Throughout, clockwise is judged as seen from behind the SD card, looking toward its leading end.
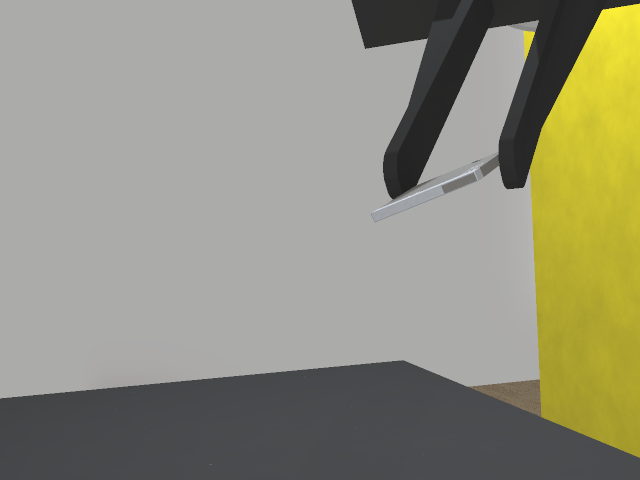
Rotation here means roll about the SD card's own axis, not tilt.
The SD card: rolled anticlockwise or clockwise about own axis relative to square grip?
Clockwise
